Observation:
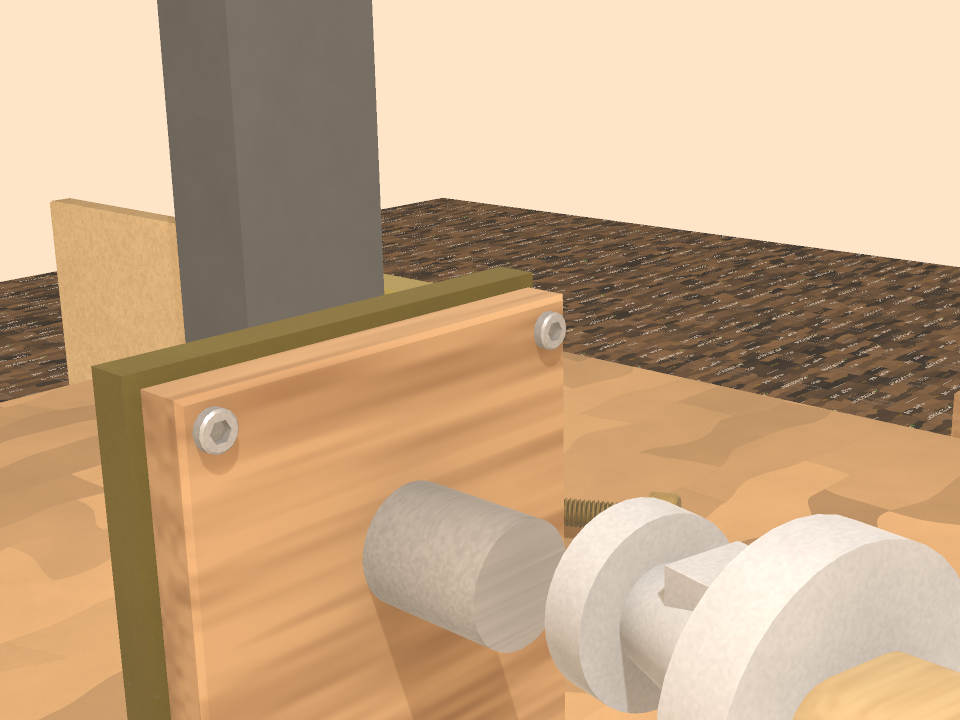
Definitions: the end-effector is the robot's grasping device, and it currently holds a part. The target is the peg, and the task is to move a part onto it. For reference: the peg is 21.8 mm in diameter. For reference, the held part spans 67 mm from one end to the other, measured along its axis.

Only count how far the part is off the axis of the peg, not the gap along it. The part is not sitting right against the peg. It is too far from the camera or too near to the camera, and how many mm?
Too far from the camera, by 1.0 mm.
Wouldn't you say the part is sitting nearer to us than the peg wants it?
No
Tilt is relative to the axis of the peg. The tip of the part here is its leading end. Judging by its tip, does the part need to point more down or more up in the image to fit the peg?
down
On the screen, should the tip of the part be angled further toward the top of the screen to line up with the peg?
No
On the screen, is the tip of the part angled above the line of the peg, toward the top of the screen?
Yes
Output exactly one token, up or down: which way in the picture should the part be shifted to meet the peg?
down
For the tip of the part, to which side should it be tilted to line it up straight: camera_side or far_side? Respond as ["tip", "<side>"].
["tip", "camera_side"]
